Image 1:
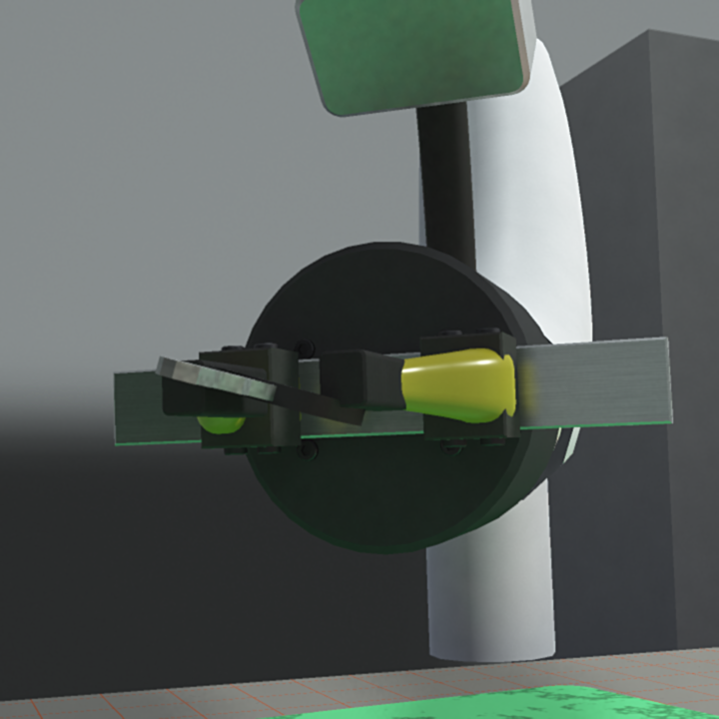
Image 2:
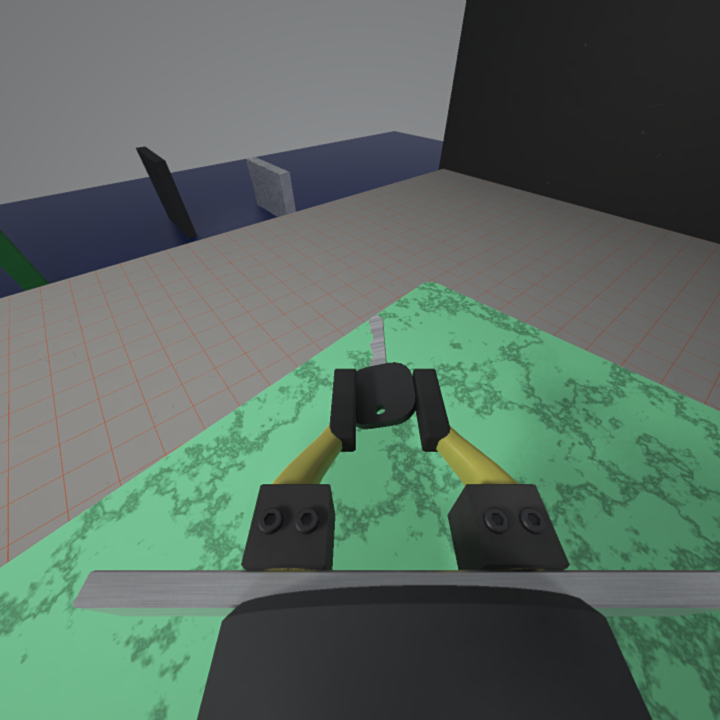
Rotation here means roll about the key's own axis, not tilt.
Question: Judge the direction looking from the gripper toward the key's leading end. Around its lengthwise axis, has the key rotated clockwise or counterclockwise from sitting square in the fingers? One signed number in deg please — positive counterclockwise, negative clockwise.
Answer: 17.0
